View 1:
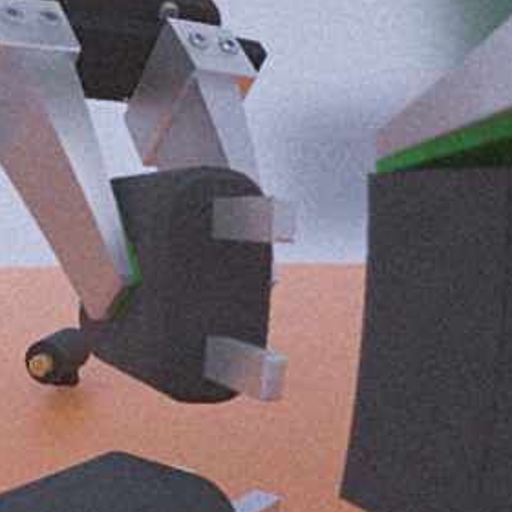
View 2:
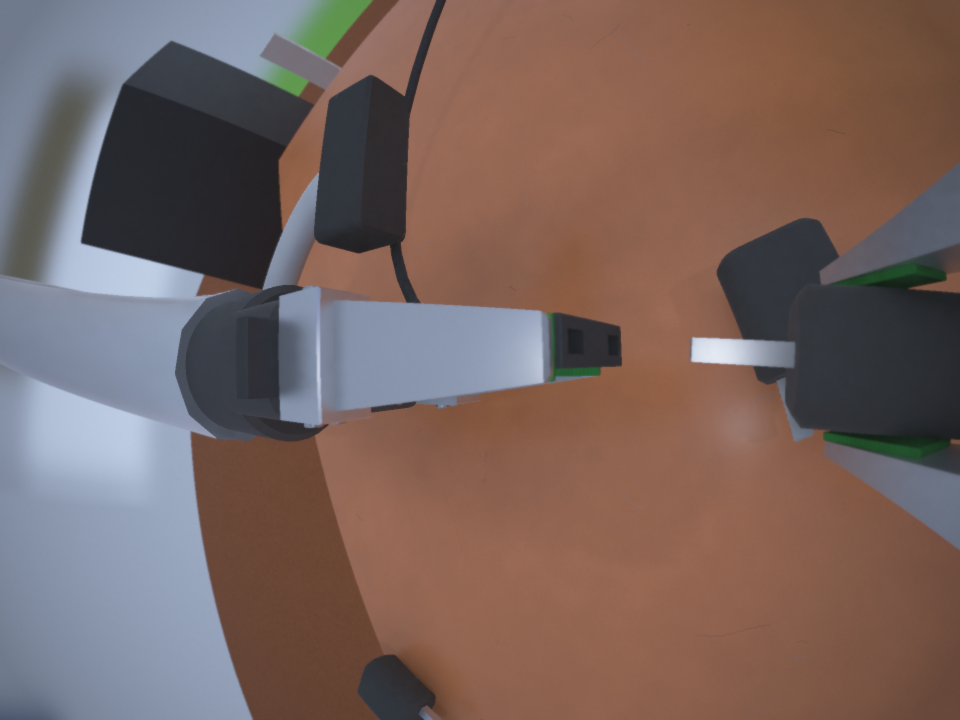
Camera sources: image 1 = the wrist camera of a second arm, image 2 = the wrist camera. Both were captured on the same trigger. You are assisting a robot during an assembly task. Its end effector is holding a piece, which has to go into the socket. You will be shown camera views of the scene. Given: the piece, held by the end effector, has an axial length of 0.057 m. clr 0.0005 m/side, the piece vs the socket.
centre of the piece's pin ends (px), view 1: (282, 300)
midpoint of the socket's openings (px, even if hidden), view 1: (389, 338)
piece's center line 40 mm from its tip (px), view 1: (164, 277)
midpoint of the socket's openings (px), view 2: (596, 343)
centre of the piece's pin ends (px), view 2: (701, 351)
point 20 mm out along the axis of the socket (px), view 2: (683, 338)
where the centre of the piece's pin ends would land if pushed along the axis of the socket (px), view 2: (594, 355)
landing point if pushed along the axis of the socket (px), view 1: (405, 323)

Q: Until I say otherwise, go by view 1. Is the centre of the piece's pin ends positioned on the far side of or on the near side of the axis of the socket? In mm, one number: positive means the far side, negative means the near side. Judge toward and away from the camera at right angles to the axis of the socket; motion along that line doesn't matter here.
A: +2.5

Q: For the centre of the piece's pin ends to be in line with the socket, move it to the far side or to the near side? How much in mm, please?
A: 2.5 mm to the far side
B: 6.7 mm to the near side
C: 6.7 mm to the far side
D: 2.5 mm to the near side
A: D

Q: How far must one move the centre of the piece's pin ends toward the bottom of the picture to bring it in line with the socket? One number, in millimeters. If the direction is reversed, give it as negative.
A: +2.1

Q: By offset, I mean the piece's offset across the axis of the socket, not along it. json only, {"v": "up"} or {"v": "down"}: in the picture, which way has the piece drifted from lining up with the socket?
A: {"v": "up"}

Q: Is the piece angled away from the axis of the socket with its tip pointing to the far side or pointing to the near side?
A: near side

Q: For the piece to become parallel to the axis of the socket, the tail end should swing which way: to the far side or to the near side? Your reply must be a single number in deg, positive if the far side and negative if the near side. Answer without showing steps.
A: -5

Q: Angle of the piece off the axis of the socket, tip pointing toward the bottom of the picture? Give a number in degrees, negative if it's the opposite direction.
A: +1

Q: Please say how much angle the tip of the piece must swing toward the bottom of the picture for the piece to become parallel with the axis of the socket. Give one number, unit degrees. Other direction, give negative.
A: -1

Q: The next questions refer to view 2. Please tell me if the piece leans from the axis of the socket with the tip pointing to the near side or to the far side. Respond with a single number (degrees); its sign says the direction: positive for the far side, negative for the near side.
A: +1
